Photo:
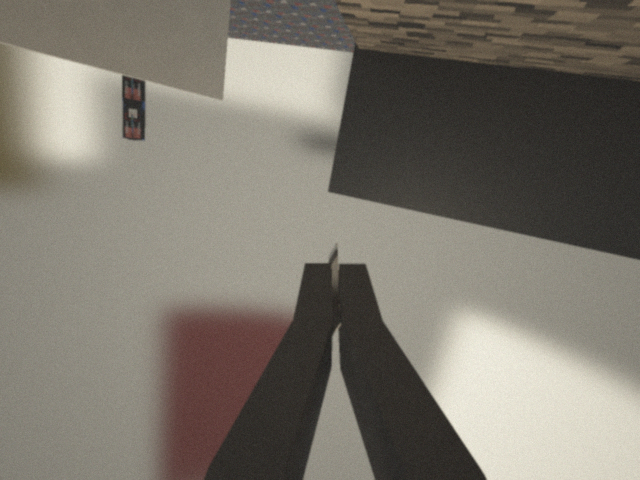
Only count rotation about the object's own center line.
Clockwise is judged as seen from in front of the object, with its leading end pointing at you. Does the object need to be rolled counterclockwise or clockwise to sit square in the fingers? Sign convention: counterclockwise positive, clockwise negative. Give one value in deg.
-25
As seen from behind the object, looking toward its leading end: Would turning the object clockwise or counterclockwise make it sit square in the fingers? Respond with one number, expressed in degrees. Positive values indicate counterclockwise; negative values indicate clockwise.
25
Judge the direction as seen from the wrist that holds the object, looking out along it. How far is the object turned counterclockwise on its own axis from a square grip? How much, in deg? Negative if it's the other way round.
-25
